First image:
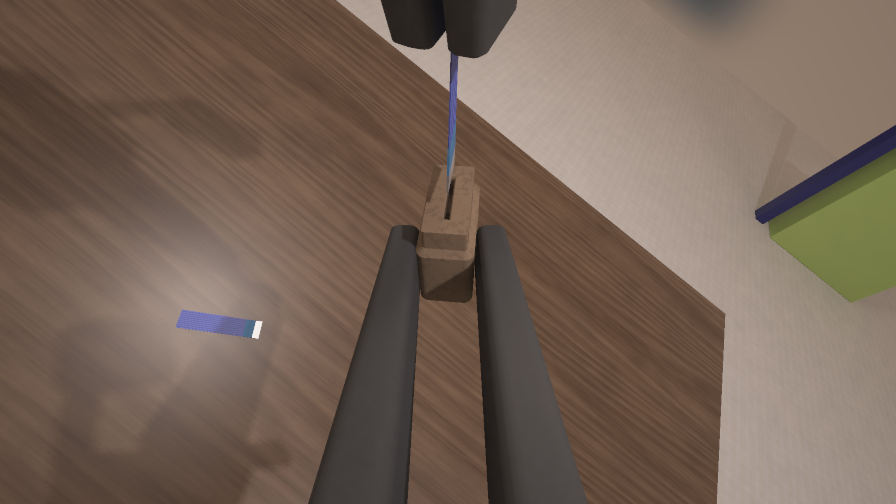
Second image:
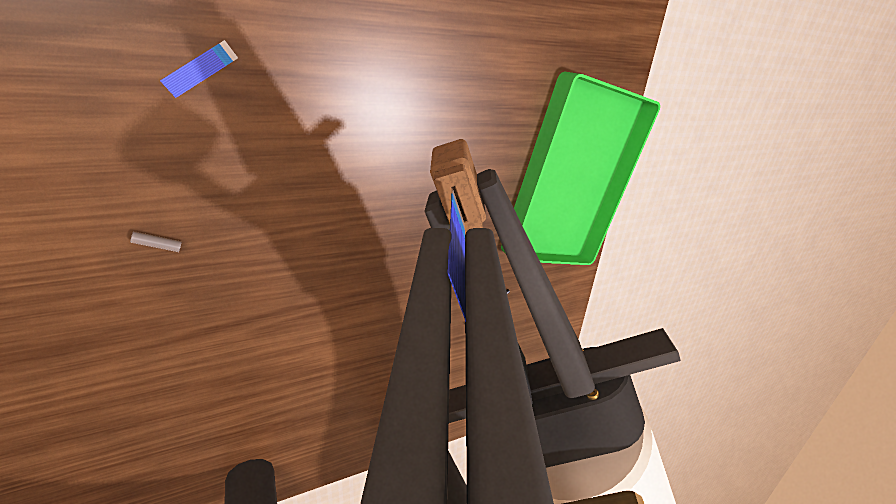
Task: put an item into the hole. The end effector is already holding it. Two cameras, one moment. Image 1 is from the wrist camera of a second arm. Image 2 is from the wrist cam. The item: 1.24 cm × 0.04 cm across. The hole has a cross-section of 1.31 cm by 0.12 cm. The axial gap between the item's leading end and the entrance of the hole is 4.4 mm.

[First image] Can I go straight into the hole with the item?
Not yet. Tilt the item's rear end 2 deg to the left and 7 deg nearer to the camera, pivoting on its leading end. Move the item 1.6 mm nearer to the camera. Then guide it straight in.

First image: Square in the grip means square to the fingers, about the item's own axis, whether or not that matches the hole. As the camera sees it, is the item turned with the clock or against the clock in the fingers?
against
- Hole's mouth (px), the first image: x=449, y=197
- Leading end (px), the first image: x=450, y=176
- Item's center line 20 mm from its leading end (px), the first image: x=453, y=81
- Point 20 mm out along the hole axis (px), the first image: x=448, y=115
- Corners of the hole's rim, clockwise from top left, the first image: x=449, y=177, x=455, y=177, x=449, y=218, x=443, y=218
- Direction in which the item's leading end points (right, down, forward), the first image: [-0.02, 0.73, 0.68]
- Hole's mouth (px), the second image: x=459, y=204
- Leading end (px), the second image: x=458, y=207
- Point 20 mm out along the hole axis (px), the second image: x=460, y=240
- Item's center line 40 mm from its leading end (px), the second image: x=457, y=275
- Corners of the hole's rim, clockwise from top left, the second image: x=451, y=187, x=454, y=186, x=467, y=221, x=463, y=222
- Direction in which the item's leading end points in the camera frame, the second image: [0.02, -0.47, 0.88]
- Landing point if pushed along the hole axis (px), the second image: x=458, y=200
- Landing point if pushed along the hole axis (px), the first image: x=450, y=192

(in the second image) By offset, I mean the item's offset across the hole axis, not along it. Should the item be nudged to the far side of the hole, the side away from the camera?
Yes

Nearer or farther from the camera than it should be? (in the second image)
nearer
